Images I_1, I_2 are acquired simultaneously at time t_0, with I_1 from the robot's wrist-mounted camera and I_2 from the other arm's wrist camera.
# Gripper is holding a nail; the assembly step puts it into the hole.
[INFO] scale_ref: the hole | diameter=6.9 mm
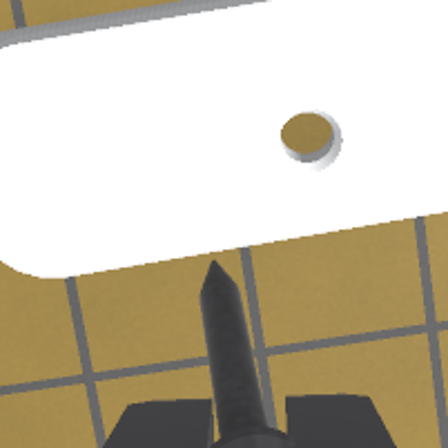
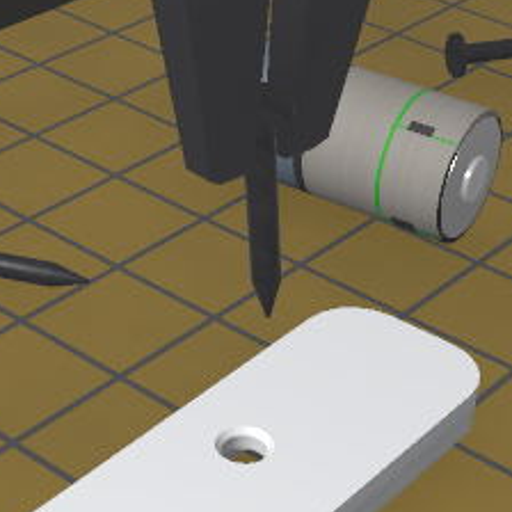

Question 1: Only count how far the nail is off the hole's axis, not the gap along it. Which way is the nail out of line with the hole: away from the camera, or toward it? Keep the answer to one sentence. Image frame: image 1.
It is out of line away from the camera.
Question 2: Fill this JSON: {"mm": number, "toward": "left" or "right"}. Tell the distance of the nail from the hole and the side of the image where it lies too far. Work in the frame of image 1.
{"mm": 12.0, "toward": "left"}
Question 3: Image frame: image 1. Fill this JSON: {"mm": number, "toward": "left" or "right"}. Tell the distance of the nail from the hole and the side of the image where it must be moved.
{"mm": 12.0, "toward": "right"}
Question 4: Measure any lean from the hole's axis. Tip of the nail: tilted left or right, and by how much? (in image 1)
Left by 6°
